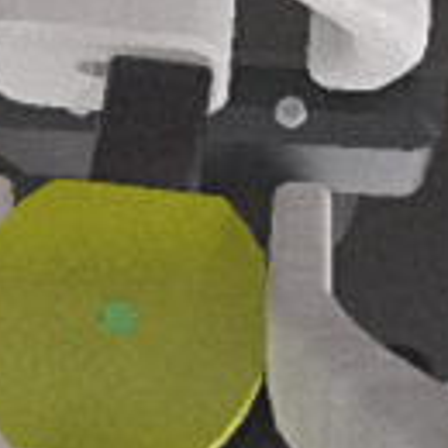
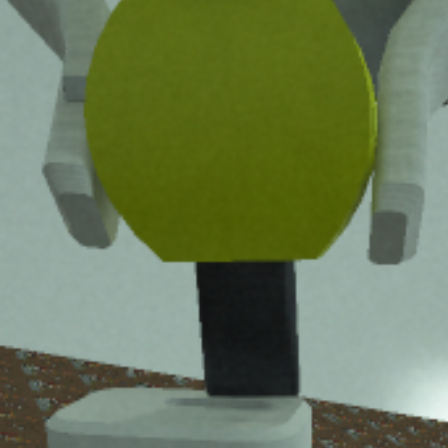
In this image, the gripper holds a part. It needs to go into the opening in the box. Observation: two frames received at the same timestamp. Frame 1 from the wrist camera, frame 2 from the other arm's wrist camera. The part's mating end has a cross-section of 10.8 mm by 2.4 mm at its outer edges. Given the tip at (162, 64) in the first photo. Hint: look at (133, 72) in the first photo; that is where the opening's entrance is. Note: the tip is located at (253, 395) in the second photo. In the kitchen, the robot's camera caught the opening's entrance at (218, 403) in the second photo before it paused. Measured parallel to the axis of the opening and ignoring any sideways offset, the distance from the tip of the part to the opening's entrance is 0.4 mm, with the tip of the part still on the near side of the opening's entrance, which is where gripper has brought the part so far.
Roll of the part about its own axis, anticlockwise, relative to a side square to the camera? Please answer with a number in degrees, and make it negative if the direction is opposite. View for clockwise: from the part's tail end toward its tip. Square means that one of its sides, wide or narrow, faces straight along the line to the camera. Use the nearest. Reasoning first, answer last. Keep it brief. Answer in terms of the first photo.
Across its tip, its midline runs from (113, 58) to (211, 70)
Square to the camera, that would run from (112, 56) to (210, 72)
So it's rolled about 5° anticlockwise
Answer: 5
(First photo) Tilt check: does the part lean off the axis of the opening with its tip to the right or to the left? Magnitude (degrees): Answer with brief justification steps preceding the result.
Tip at (162, 64)
30 mm back along its center line: (118, 350)
If it were straight, that would be at (132, 352)
The difference has a component of 13.8 px to the left
At about 10.73 px/mm, that's 13.8 / 10.73 = 1.3 mm
Its tail end leans asin(1.3 / 30) = 2° that way, so its tip points to the right
Answer: right, 2°
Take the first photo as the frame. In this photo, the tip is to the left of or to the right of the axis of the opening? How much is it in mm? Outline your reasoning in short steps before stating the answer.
Tip at (162, 64), opening at (133, 72)
Gap along the axis ≈ 0.4 mm
Pushed straight in, it lands at (162, 61)
Its miss has a component of 27.6 px to the right
Scale that way ≈ 9.69 px/mm
Offset = 27.6 / 9.69 = 2.8 mm
Answer: right, 2.8 mm
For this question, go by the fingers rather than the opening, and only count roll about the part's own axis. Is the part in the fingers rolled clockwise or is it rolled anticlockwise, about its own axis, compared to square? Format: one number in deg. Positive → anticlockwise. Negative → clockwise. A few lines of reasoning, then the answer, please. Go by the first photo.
Across its tip, its midline runs from (113, 58) to (211, 70)
Square in the fingers, that would run from (113, 60) to (210, 68)
So it's rolled about 5° clockwise
Answer: -5
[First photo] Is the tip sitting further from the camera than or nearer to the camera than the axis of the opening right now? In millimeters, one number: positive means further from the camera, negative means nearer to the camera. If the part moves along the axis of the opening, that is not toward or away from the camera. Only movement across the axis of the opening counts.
-3.6
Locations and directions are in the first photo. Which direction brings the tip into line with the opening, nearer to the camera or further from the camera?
further
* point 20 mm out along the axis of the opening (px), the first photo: (113, 253)
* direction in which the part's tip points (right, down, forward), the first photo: [0.09, -0.94, 0.34]
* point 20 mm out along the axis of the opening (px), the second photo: (212, 208)
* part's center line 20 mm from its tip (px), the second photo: (241, 205)
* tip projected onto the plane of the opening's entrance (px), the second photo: (253, 398)
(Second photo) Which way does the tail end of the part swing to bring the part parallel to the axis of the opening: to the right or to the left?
right
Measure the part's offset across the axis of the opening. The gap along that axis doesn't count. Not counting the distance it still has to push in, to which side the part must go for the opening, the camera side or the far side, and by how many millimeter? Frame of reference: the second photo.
To the camera side, 2.5 mm.
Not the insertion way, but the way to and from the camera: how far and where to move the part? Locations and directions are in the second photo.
2.5 mm closer to the camera
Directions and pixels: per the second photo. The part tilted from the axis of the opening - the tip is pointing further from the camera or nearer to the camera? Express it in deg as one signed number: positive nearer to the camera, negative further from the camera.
0
